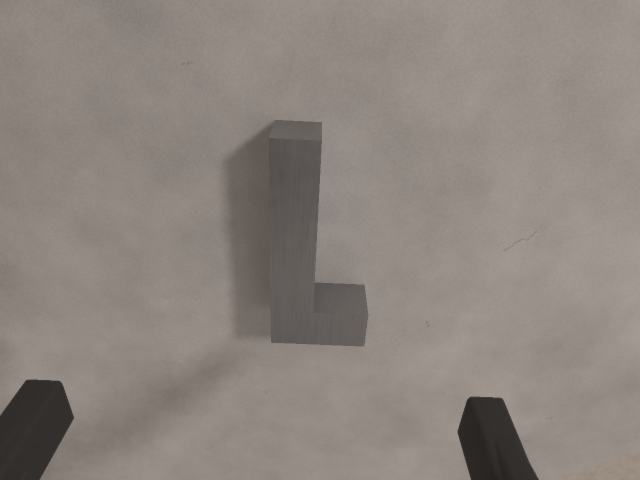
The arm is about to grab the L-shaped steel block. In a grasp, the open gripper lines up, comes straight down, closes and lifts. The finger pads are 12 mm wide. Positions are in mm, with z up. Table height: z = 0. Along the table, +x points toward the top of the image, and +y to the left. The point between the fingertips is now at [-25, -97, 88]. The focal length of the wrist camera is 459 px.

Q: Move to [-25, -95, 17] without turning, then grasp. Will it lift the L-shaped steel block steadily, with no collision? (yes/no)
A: yes

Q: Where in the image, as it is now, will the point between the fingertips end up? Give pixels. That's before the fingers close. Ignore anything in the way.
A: [280, 257]

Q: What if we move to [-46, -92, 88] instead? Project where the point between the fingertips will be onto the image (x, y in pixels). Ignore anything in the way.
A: [252, 458]

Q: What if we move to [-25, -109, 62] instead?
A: [315, 337]

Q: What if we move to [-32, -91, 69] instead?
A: [252, 369]
